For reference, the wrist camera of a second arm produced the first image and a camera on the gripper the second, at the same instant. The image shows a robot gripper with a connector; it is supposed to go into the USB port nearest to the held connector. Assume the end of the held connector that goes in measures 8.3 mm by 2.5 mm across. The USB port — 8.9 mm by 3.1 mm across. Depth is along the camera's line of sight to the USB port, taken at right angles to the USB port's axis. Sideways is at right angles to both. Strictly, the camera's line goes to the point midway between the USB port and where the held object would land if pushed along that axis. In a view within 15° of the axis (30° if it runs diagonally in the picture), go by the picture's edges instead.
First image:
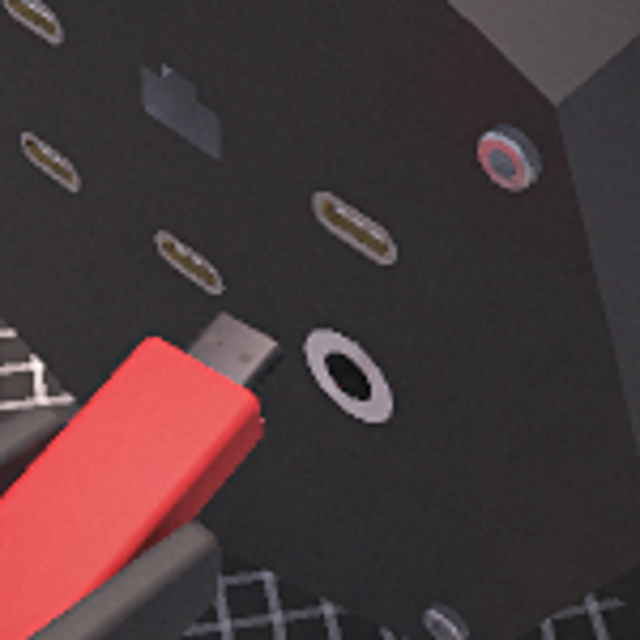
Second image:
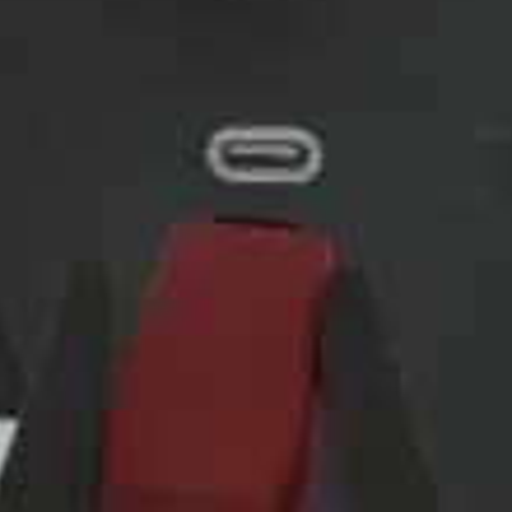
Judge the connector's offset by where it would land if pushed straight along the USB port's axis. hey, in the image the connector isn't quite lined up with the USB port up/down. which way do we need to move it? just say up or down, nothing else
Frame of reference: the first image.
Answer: up

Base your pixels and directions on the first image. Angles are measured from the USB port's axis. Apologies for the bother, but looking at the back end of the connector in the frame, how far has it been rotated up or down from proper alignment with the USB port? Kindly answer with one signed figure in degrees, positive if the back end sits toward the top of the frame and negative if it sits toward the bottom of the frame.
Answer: -9°

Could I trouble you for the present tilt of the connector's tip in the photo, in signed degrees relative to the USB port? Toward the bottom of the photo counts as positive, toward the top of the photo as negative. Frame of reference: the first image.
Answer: -9°
